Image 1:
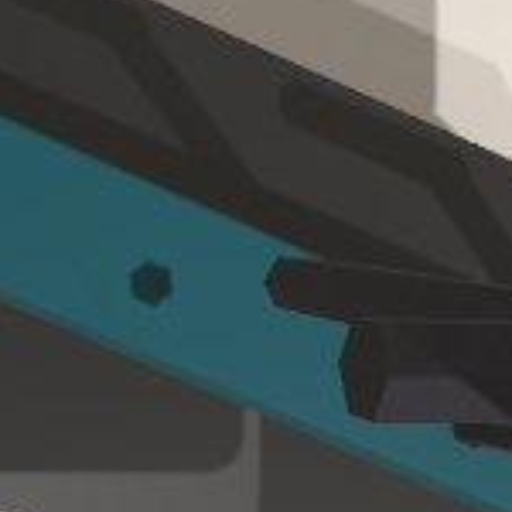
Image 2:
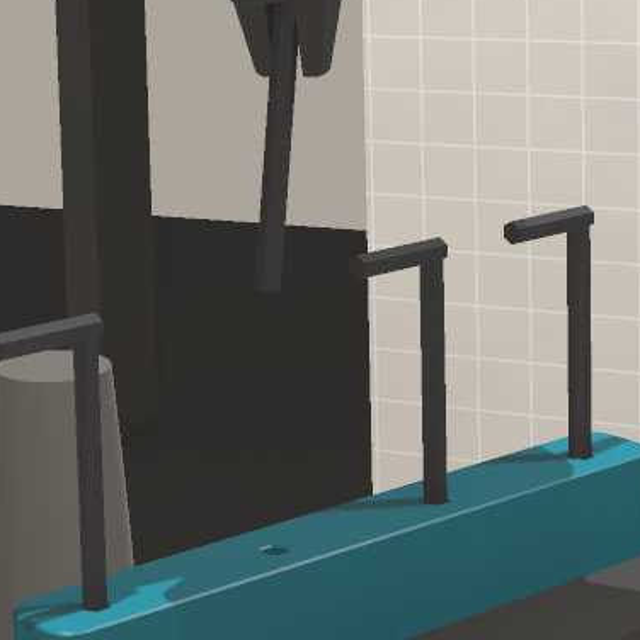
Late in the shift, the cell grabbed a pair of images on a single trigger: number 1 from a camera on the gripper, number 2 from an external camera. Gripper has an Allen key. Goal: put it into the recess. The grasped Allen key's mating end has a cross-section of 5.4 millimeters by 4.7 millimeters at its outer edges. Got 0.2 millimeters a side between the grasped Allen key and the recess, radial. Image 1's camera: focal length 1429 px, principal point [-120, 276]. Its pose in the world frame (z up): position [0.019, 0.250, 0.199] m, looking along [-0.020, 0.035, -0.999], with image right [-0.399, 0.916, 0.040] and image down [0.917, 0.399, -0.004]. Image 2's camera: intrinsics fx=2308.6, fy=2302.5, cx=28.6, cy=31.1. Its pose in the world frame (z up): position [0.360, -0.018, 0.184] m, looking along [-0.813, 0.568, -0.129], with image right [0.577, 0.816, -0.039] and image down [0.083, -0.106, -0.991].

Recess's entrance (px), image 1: [151, 282]
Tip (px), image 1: [289, 282]
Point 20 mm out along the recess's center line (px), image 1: [189, 282]
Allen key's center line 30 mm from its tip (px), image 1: [451, 312]
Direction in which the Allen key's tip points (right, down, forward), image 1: [-0.11, -0.07, 0.99]
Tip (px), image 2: [267, 290]
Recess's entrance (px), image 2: [274, 550]
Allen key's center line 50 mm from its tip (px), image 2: [284, 53]
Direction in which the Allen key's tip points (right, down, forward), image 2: [-0.06, 0.99, 0.11]
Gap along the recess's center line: 56 mm
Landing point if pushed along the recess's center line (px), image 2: [274, 550]
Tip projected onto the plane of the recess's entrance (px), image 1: [151, 282]
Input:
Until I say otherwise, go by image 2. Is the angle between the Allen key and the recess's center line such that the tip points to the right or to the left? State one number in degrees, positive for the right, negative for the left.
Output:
-5
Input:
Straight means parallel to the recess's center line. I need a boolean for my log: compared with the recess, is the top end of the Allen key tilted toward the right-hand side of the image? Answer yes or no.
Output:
yes
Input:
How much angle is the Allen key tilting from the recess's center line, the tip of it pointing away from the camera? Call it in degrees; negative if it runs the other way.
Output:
-2
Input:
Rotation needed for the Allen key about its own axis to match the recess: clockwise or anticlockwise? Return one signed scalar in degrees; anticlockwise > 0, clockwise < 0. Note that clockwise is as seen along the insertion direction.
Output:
-22
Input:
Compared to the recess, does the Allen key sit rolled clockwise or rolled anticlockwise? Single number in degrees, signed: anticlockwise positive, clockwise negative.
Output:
22
